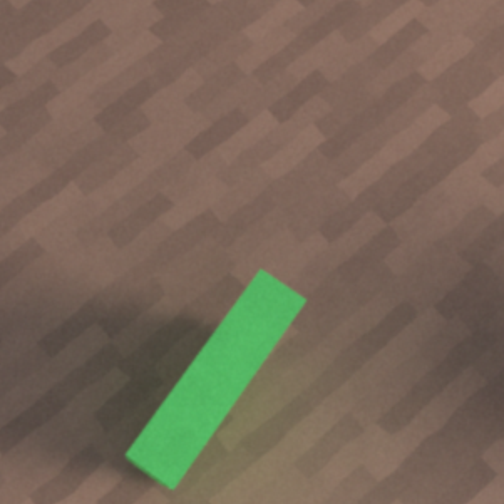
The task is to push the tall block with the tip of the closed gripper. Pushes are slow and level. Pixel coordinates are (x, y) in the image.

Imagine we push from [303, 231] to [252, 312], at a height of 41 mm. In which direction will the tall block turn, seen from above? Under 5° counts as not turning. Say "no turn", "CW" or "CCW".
no turn
